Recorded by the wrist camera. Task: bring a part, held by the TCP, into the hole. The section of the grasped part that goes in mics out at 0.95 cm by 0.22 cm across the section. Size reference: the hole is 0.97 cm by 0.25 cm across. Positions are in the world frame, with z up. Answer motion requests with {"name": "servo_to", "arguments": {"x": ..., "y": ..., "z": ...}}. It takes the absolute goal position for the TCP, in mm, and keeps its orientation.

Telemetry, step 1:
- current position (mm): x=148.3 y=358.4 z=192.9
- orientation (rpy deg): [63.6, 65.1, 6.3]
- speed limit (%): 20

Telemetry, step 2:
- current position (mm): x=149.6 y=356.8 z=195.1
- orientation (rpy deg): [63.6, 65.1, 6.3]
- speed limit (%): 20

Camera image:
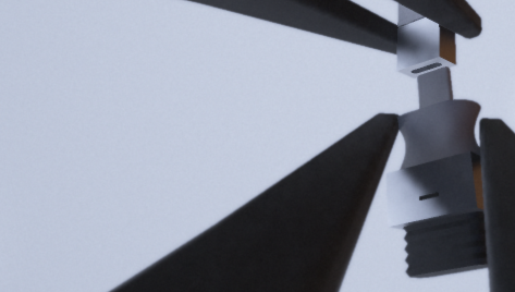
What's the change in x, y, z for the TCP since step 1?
x=1.3 y=-1.6 z=2.2

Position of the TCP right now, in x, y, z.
x=149.6 y=356.8 z=195.1
